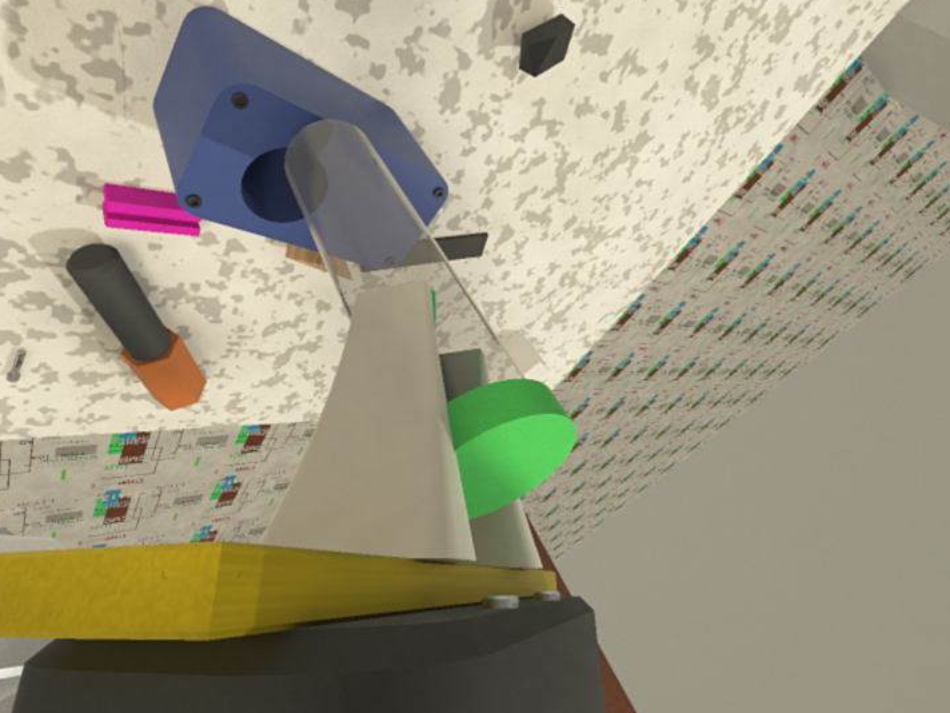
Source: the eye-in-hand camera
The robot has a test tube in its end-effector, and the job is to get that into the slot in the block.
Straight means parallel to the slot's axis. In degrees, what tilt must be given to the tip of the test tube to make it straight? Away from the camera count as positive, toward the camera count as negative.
-5°
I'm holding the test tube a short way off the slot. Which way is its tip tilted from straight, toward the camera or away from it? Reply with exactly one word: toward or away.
away
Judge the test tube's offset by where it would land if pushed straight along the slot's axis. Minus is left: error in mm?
15.3 mm
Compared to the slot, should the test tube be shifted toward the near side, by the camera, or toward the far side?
Toward the far side, 10.1 mm.
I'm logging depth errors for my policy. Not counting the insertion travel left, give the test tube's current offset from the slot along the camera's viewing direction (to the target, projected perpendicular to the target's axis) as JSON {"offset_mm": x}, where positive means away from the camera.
{"offset_mm": -10.1}
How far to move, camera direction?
10.1 mm away from the camera.
